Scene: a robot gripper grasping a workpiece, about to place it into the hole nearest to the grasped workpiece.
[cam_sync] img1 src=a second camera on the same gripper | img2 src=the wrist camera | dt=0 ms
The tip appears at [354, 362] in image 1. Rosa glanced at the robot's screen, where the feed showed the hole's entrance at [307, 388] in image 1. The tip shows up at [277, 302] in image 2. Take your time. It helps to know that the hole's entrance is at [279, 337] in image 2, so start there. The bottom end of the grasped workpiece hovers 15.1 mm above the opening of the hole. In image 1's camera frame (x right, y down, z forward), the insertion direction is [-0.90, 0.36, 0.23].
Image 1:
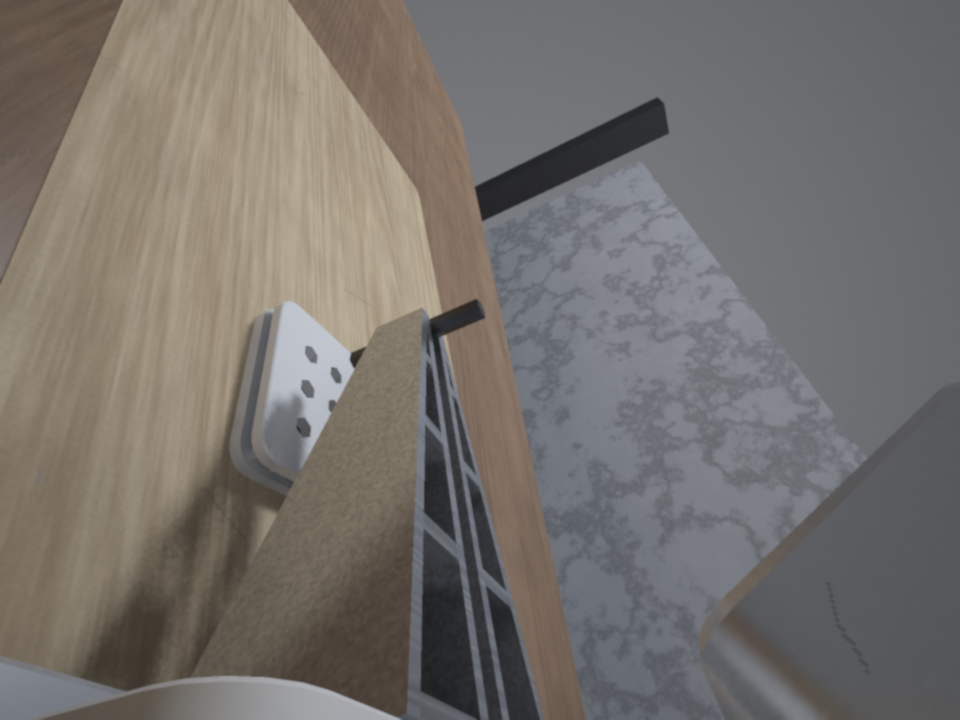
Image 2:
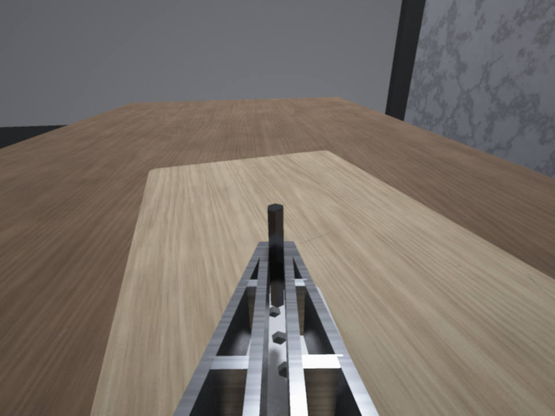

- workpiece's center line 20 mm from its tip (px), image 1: [418, 334]
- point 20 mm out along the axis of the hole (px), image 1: [369, 362]
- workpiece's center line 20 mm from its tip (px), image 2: [276, 257]
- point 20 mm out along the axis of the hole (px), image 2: [278, 297]
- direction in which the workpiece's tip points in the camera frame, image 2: [0.02, 0.89, 0.46]
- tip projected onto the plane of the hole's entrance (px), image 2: [278, 332]
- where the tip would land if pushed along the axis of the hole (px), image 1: [308, 381]
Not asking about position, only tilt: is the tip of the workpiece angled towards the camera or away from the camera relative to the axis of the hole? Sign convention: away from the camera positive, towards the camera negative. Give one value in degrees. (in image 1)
0
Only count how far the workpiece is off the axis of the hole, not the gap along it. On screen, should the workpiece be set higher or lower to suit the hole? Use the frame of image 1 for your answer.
lower
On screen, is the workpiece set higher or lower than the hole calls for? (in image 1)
higher
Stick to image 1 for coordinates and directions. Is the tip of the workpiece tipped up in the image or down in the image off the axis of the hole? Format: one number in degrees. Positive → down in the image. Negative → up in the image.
0
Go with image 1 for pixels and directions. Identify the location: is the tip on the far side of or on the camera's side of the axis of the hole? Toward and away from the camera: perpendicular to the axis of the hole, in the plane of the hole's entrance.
far side
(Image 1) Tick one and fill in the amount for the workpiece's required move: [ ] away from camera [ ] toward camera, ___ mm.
Toward camera, 1.8 mm
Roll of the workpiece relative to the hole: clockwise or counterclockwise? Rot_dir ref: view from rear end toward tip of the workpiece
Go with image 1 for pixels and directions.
clockwise
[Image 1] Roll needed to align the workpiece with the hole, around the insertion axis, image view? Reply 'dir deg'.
ccw 10
